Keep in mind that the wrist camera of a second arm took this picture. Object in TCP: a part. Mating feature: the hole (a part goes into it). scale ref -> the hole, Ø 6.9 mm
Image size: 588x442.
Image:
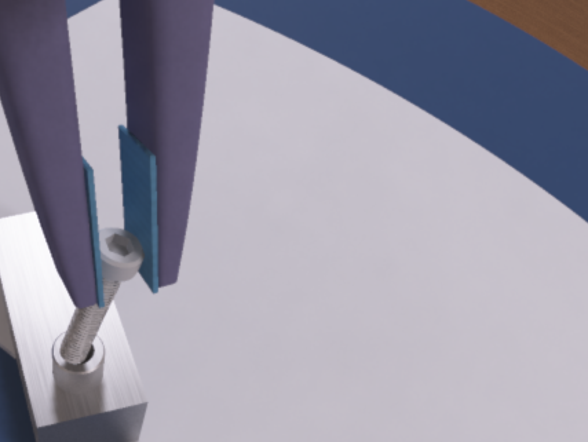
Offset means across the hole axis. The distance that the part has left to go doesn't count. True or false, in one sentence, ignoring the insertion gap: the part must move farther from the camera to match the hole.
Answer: True, it must move farther from the camera.

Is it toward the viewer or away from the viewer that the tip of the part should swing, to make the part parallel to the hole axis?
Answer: away

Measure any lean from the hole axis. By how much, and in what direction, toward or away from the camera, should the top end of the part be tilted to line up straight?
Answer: 4° toward the camera

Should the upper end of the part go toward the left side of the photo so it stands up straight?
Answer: Yes

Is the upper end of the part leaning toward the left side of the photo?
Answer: No

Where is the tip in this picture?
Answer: (72, 352)

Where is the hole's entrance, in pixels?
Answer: (78, 350)

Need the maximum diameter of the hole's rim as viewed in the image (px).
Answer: 32 px

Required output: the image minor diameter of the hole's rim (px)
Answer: 28 px

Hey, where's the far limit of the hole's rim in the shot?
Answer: (78, 336)

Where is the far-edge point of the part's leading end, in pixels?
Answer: (72, 341)

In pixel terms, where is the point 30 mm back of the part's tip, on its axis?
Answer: (114, 256)

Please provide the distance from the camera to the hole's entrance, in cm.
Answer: 13.4 cm

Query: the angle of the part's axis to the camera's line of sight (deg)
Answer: 37°

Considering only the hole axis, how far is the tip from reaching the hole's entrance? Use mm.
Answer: 2.3 mm

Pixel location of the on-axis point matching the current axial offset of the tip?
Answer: (78, 344)

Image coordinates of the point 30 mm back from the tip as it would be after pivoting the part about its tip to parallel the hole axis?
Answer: (72, 263)

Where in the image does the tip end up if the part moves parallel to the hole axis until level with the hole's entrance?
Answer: (72, 358)
